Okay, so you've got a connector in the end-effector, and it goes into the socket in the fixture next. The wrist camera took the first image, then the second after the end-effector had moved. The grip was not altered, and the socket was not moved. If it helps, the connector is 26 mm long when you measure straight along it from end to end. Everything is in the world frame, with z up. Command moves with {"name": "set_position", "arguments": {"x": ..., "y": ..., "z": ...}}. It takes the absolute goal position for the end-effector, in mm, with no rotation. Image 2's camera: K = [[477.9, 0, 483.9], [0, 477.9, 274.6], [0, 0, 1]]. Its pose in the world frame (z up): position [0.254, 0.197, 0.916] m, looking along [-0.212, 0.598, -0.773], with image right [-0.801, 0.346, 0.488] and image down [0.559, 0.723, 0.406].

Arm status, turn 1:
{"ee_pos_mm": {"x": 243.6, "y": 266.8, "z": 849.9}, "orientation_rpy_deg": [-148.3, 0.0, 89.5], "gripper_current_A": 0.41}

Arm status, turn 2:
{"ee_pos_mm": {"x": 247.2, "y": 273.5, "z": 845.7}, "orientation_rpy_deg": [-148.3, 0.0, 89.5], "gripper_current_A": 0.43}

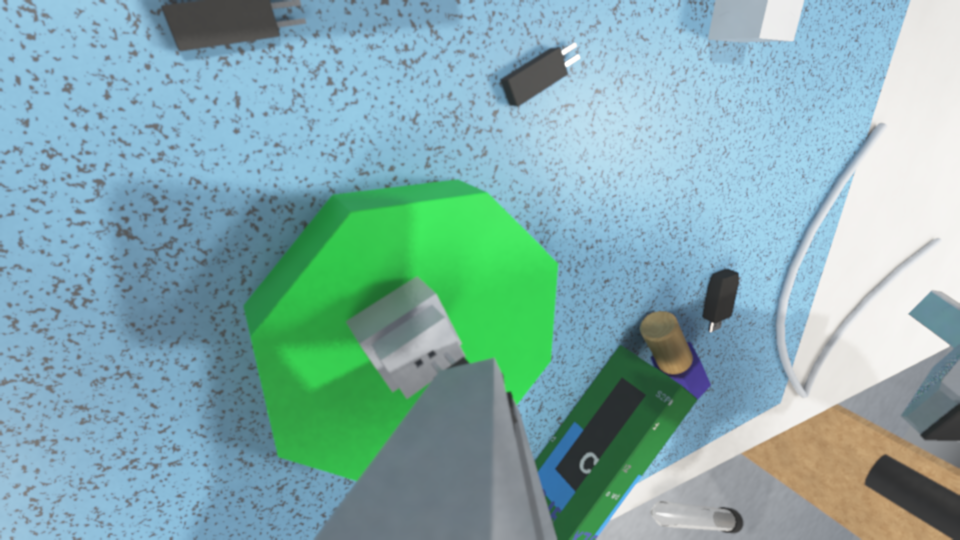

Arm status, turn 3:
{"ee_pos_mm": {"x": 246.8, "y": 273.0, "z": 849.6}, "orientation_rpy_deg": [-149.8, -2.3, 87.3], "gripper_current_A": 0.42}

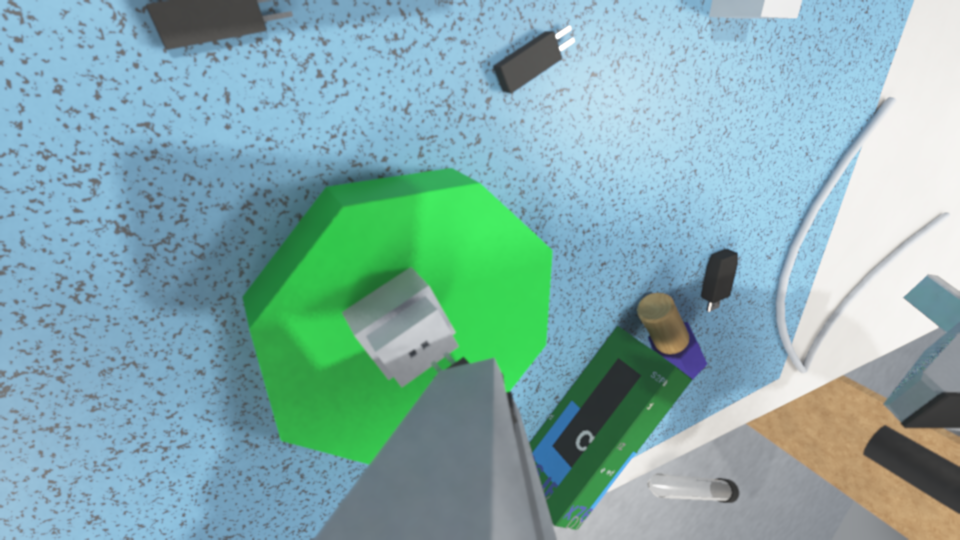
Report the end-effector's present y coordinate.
273.0

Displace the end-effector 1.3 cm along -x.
{"name": "set_position", "arguments": {"x": 233.8, "y": 273.0, "z": 849.6}}
